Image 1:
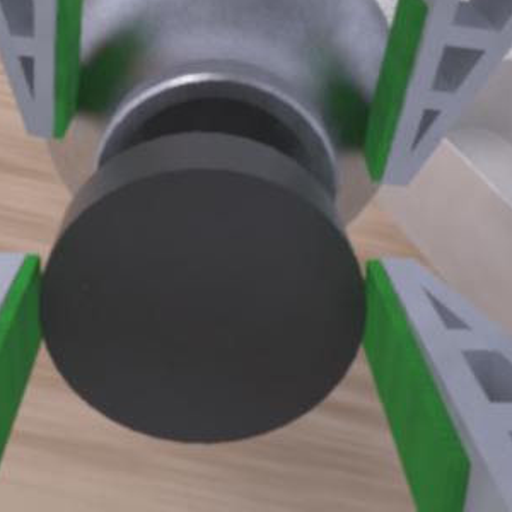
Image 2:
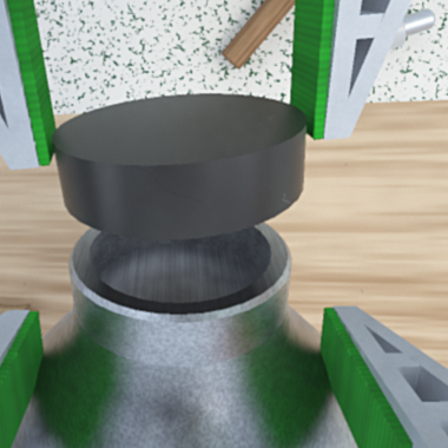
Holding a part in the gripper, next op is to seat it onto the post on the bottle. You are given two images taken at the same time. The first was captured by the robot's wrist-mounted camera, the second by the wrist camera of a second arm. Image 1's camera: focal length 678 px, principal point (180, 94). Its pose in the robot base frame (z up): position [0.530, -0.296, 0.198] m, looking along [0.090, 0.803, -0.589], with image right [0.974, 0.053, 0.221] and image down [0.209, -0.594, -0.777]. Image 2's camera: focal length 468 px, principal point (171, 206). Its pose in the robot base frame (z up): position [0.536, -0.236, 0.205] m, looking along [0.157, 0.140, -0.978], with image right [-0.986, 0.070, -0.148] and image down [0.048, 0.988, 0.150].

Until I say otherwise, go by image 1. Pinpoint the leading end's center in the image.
(201, 267)
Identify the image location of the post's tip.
(213, 194)
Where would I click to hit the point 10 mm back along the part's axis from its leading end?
(201, 307)
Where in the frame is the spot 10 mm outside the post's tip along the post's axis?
(212, 224)
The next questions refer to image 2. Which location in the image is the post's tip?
(179, 246)
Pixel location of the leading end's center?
(182, 182)
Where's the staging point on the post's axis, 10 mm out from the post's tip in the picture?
(178, 198)
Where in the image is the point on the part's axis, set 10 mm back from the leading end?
(178, 132)
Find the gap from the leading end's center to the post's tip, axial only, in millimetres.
10
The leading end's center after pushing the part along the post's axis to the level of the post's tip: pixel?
(182, 226)
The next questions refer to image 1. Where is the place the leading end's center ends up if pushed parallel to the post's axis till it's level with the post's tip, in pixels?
(203, 234)
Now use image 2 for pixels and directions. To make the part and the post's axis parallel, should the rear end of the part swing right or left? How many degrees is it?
3° right
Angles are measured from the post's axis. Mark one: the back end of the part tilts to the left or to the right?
left
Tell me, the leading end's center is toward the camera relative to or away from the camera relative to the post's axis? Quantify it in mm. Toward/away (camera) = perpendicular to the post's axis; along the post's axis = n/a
8 mm away
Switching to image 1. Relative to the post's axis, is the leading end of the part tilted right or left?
left
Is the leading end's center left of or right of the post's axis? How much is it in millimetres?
1 mm left
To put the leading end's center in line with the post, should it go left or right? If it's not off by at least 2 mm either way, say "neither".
neither
